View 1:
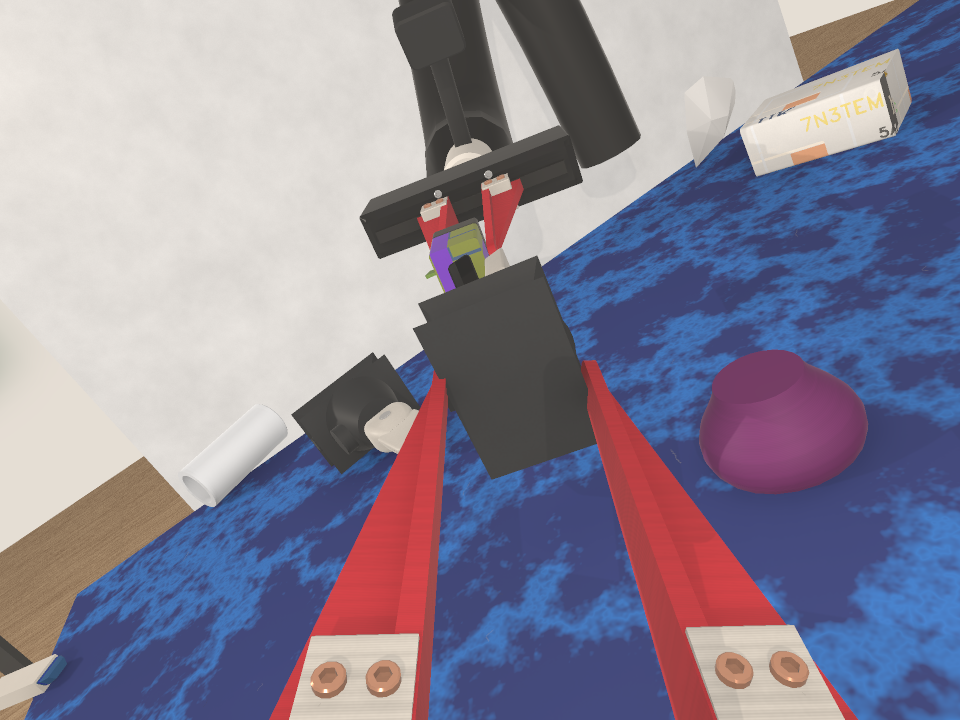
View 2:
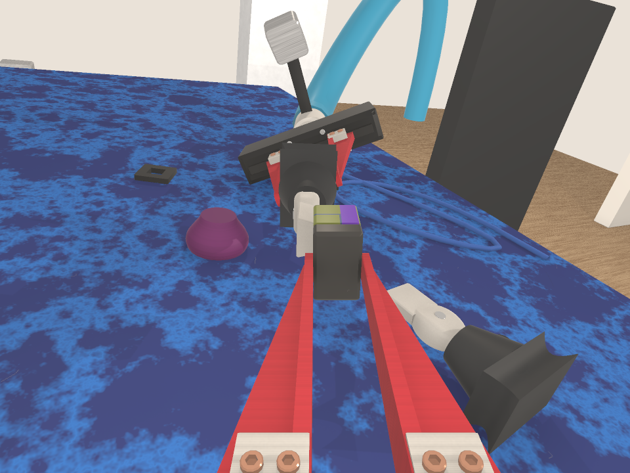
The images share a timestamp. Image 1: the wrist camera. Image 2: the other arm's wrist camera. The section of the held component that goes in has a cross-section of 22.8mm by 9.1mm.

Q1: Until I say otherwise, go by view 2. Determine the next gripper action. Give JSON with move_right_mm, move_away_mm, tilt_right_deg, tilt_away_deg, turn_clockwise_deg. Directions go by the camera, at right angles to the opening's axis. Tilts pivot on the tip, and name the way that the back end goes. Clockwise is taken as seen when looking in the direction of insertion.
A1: {"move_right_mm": 15.3, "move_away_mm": -1.0, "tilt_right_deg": 0, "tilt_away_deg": 0, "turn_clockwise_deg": 2}
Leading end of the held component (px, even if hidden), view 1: [502, 274]
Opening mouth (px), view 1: [467, 283]
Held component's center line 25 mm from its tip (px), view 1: [504, 296]
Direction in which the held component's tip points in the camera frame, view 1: [-0.01, -0.46, 0.89]
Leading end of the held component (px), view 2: [305, 239]
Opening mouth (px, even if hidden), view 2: [334, 236]
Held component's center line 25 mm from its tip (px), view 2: [306, 220]
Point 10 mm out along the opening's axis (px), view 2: [333, 228]
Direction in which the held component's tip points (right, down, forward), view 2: [0.00, 0.43, -0.90]
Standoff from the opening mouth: 0.1 mm
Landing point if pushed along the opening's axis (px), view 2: [305, 239]
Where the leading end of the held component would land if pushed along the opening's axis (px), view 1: [502, 274]
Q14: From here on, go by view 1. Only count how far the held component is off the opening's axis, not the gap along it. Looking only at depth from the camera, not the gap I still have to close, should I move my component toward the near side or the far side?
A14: Toward the far side.
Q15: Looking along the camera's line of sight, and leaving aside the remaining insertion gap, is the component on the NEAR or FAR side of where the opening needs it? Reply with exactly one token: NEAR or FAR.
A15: NEAR
